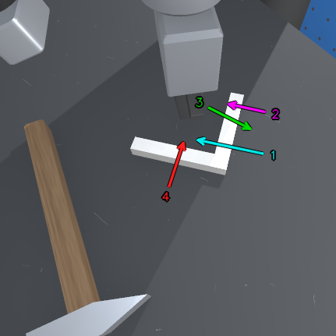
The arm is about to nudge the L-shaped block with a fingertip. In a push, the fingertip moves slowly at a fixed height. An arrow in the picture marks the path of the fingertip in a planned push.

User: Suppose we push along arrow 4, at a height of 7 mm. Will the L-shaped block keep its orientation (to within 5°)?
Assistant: No
